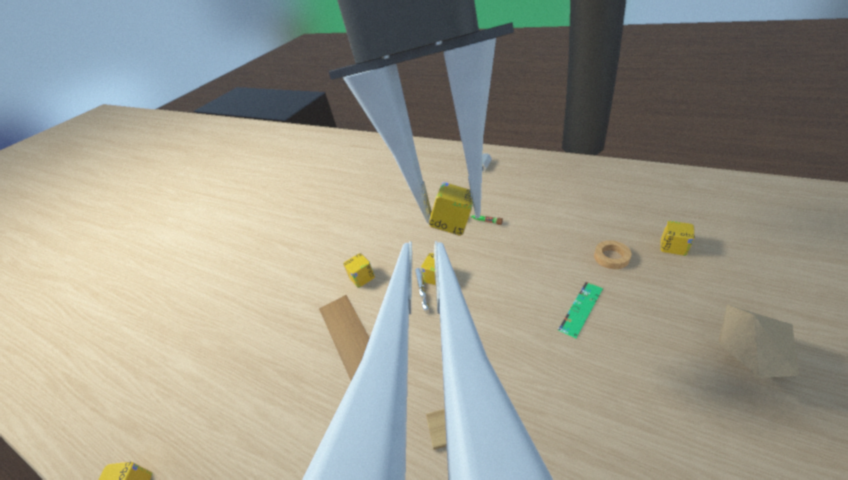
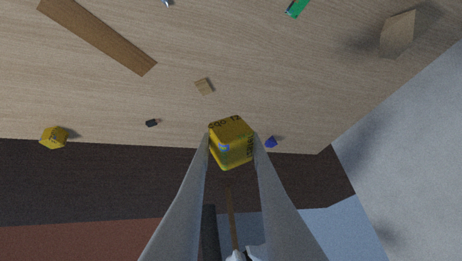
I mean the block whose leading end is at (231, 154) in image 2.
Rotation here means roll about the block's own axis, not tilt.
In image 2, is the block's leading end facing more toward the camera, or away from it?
Away
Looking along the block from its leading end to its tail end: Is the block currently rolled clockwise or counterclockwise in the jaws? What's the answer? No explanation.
Clockwise
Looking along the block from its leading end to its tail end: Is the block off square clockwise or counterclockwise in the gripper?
Clockwise
